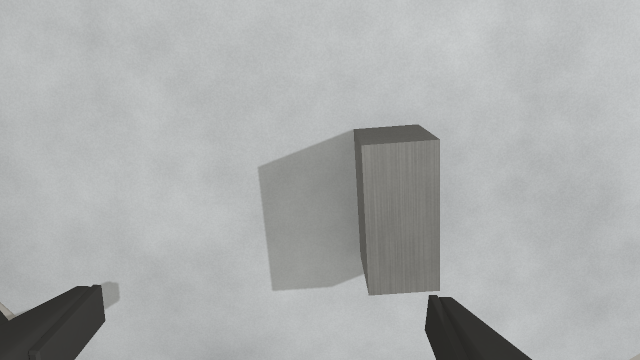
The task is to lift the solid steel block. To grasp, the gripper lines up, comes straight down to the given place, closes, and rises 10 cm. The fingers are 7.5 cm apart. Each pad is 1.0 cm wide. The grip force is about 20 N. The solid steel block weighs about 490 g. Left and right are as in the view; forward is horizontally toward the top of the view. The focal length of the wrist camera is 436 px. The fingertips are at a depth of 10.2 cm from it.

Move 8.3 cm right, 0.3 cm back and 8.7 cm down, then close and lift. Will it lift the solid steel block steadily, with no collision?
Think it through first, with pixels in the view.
Open fingertips: (395, 197) and (568, 202)
Their height above the table: 1.4 cm
Way in: a finger hits the solid steel block at (401, 203).
Answer: No
